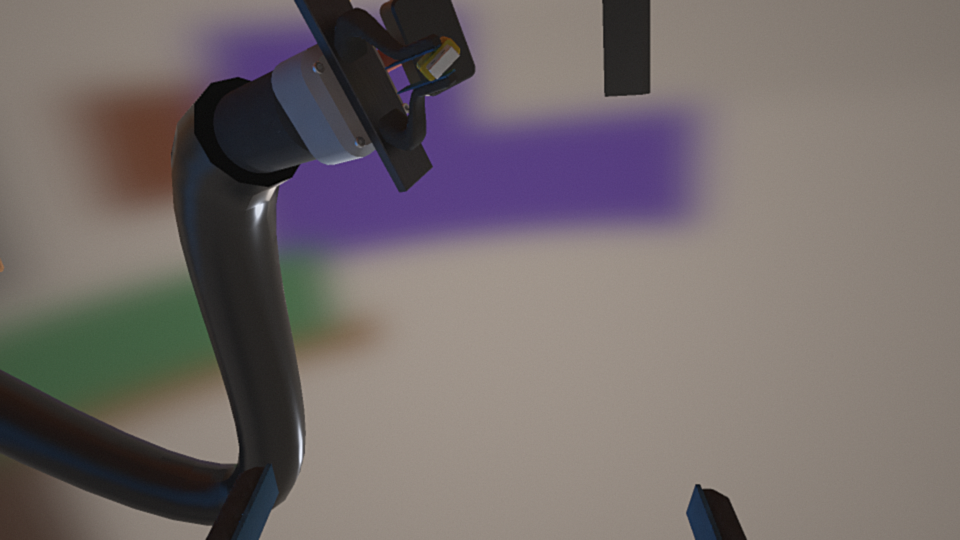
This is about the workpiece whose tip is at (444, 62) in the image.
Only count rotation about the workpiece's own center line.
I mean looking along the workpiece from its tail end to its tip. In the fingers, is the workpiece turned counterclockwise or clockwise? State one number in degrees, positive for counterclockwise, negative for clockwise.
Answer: -19.1

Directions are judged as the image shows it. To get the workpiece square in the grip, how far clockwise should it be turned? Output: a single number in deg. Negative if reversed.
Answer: 19.1

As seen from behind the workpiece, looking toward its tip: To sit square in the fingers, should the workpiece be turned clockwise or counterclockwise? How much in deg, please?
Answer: counterclockwise, 19.1°

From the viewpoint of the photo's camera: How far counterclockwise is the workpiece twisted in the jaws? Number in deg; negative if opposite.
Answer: 19.1
